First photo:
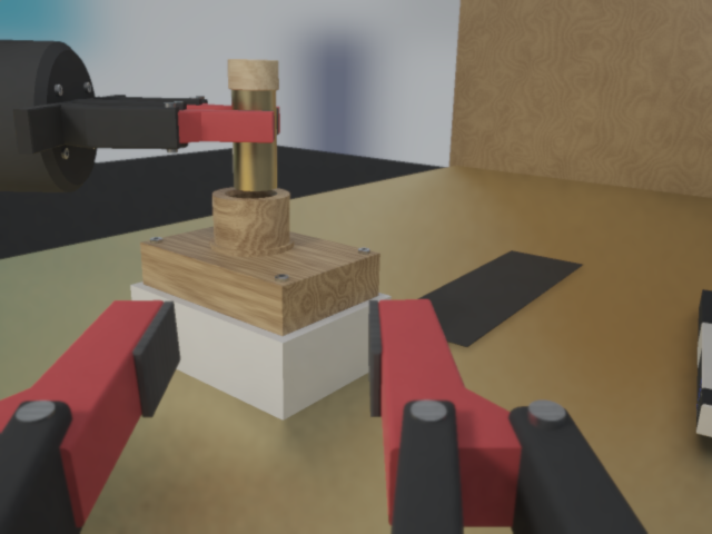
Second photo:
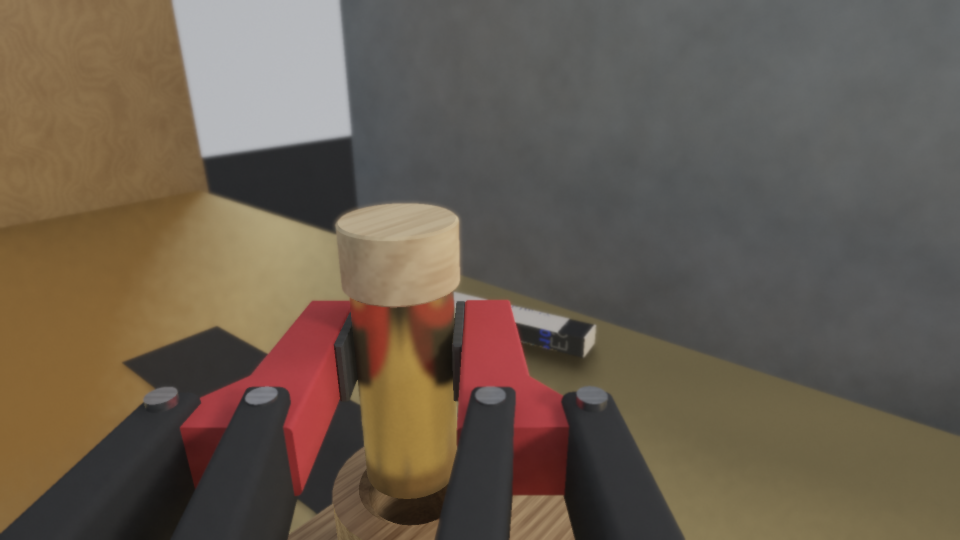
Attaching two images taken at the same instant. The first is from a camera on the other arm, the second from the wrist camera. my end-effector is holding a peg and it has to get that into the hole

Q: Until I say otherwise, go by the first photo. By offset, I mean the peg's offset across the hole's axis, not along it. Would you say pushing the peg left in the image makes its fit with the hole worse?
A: No

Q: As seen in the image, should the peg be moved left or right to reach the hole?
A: Left

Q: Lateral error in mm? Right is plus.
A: 2 mm
